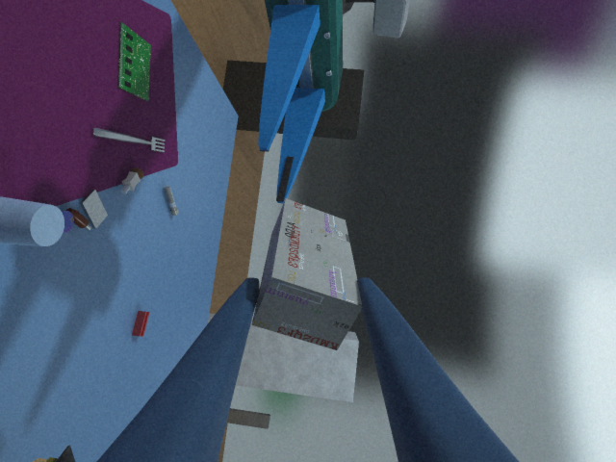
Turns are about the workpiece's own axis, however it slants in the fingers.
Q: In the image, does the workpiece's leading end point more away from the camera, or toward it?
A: Away

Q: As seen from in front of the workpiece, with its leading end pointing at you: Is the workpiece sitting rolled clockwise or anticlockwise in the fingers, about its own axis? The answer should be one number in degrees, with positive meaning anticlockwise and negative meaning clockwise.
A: +21
